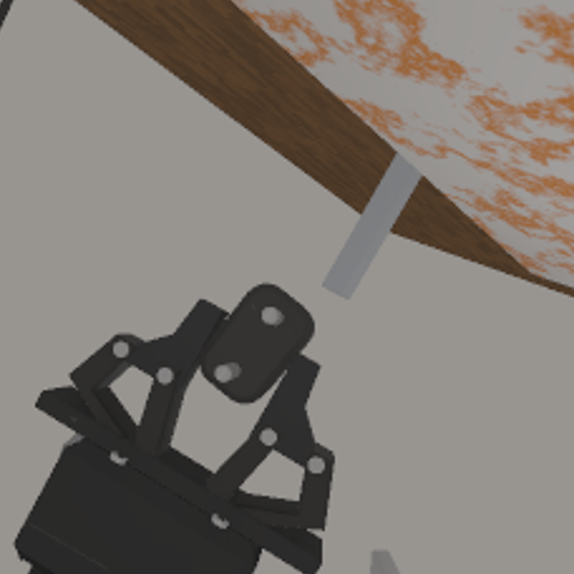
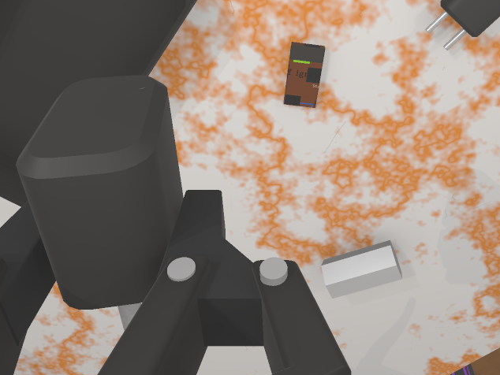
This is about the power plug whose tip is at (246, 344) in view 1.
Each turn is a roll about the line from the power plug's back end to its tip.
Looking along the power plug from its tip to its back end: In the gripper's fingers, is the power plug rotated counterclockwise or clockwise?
clockwise
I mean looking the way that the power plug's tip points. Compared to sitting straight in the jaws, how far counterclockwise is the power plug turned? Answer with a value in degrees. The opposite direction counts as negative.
+9
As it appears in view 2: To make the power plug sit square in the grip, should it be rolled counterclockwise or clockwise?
clockwise
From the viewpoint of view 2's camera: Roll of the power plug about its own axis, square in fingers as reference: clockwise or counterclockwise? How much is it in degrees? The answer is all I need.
9° counterclockwise
